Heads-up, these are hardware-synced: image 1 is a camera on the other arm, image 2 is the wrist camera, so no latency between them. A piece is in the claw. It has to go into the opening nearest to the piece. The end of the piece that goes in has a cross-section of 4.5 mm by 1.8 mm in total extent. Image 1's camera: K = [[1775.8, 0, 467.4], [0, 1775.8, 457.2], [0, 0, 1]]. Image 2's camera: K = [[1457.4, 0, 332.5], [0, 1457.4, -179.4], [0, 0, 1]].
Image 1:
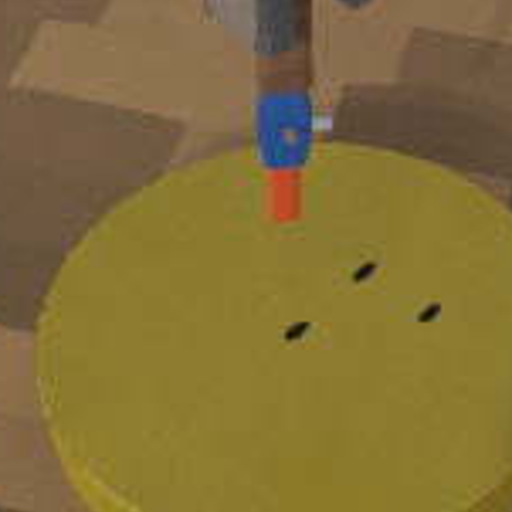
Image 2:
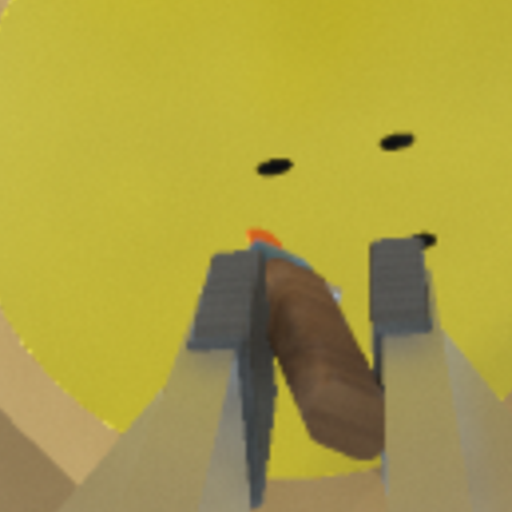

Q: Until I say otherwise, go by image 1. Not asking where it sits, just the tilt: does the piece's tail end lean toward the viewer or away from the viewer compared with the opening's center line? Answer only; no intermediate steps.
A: away

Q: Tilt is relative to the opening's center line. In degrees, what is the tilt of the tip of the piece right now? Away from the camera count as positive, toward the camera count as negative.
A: -11.2°

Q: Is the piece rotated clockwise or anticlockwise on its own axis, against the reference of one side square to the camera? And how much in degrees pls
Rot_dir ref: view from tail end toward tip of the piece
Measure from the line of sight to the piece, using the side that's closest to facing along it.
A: Unclear from this view: probably between 20.0° clockwise and 18.0° anticlockwise. I'd look again from closer, or from another side.

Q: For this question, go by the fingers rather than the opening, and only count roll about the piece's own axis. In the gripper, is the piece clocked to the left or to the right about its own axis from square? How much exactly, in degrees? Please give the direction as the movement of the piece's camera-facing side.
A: Can't tell exactly from this view: somewhere between 37.0° left and 8.0° left. A closer look or another angle would help.

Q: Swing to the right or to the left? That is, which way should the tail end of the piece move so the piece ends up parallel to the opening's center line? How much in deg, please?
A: 4.3° left

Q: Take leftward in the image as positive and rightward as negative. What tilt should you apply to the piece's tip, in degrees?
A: -4.3°

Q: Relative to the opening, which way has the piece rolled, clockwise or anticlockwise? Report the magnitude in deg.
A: Can't tell exactly from this view: probably between 44.0° clockwise and 15.0° clockwise. I'd look again from closer, or from another side.
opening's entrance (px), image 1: (296, 331)
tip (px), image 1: (285, 218)
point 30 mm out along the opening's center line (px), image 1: (284, 202)
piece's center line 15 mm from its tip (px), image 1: (284, 134)
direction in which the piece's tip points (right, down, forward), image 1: [-0.07, 0.74, 0.67]
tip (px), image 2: (263, 237)
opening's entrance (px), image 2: (274, 167)
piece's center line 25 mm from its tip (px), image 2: (291, 296)
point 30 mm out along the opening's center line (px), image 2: (262, 249)
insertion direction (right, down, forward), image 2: [0.01, -0.08, 1.00]
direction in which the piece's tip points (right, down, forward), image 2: [-0.16, 0.04, 0.99]
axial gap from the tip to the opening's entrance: 26.6 mm
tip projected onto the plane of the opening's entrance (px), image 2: (273, 166)
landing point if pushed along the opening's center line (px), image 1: (295, 330)
